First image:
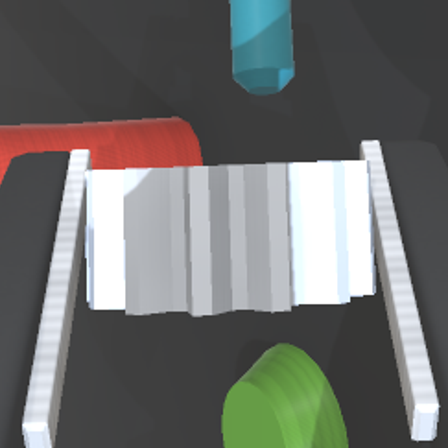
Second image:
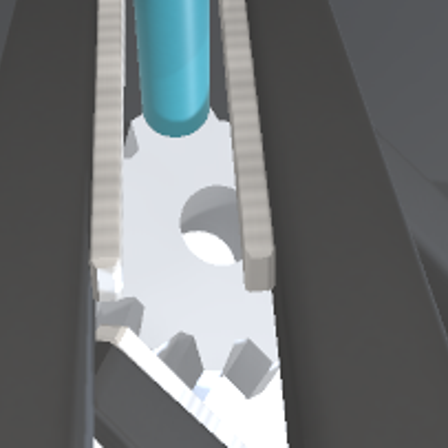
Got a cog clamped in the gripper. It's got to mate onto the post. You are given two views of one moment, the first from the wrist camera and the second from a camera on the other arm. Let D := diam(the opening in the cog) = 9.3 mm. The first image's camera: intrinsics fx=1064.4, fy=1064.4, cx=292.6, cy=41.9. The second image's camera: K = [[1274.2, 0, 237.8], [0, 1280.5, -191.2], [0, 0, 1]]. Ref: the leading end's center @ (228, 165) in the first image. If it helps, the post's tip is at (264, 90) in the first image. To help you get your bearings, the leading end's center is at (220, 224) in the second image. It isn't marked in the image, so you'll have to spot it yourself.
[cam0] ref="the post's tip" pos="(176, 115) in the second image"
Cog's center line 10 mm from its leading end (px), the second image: (205, 255)
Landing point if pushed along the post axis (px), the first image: (224, 74)
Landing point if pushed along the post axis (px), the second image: (220, 178)
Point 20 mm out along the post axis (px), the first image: (272, 254)
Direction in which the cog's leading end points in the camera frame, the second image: [0.19, -0.62, -0.76]
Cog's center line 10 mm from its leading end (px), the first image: (231, 255)
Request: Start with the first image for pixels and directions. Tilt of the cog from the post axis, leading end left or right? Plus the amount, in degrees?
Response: Right, 1 degree
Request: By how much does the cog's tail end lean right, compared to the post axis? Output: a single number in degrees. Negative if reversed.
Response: -1
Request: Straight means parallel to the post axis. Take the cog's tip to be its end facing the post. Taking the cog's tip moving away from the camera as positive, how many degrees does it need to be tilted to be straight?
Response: 11°
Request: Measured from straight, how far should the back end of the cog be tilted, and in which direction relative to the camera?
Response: 11°, toward the camera
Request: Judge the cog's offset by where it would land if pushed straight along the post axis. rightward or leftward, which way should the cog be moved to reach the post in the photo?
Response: rightward
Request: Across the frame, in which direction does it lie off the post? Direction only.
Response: left
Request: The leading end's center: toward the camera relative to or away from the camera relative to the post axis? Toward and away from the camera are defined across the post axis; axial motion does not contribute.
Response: Toward
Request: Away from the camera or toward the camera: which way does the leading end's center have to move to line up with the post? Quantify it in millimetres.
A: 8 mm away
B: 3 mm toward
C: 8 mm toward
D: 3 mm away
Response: A
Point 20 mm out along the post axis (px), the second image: (180, 199)
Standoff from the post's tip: 11 mm
